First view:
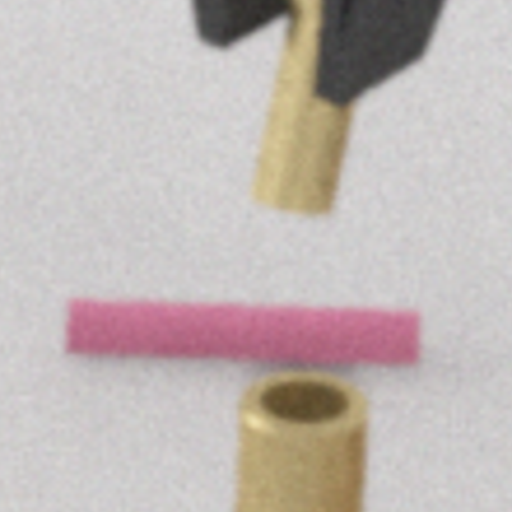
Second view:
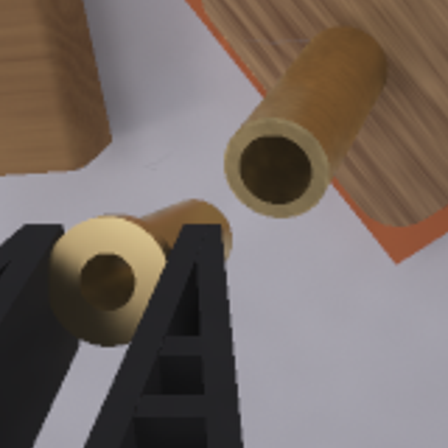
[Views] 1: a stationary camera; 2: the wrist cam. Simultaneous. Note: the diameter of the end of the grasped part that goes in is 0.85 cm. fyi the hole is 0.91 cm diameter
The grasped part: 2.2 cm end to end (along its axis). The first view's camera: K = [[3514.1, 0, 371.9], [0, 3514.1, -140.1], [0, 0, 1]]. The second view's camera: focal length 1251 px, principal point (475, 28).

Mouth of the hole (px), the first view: (304, 401)
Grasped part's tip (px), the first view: (290, 204)
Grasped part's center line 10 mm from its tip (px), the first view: (312, 106)
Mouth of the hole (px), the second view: (275, 170)
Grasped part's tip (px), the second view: (193, 239)
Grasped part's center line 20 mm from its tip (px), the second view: (118, 276)
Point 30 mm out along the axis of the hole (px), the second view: (194, 289)
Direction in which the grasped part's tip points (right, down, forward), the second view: [0.12, 0.00, 0.99]
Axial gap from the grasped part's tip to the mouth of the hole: 20.4 mm
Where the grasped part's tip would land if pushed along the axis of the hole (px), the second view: (248, 164)
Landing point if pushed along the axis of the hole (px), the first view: (282, 388)
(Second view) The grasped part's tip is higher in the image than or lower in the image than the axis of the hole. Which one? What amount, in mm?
Higher, 0.5 mm
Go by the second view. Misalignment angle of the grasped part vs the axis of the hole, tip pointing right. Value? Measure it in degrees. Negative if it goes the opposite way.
0.4
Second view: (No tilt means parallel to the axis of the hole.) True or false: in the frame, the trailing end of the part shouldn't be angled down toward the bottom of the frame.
False
